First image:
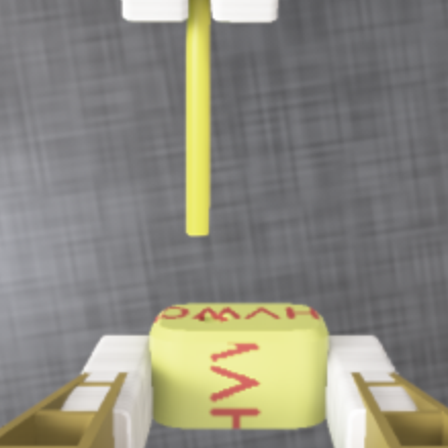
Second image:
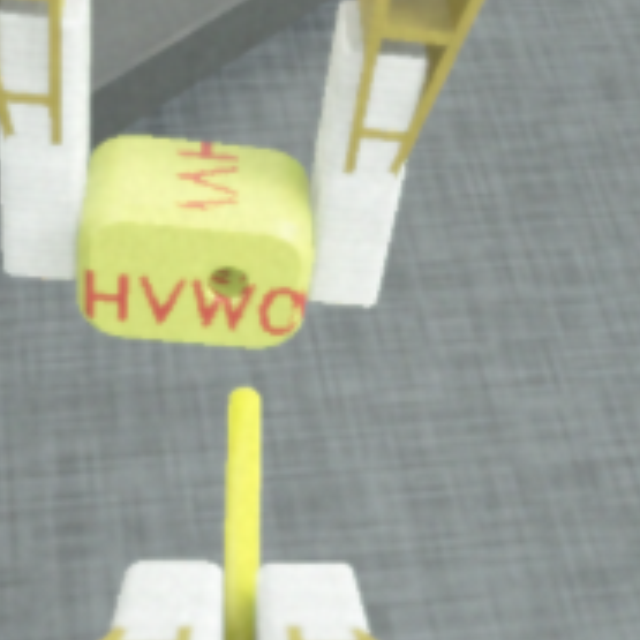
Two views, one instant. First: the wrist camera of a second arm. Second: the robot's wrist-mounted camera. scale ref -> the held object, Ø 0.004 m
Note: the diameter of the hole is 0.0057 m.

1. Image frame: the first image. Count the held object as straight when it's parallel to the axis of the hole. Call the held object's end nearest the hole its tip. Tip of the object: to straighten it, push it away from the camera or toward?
Toward

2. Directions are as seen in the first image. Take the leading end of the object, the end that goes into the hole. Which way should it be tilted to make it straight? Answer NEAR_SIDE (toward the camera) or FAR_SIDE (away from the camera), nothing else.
NEAR_SIDE

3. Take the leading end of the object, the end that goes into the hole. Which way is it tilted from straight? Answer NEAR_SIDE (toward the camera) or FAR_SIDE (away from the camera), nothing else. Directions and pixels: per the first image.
FAR_SIDE

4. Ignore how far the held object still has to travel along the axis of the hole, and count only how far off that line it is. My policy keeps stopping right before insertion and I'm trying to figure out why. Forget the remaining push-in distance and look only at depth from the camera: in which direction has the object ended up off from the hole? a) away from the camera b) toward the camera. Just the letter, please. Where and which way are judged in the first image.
a

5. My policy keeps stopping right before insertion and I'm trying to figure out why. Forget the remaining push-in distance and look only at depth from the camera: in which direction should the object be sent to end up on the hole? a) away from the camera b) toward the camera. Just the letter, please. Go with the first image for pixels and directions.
b

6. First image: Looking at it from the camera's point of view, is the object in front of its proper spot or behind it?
behind

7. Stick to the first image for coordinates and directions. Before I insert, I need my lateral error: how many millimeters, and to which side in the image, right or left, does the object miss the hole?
3 mm, left
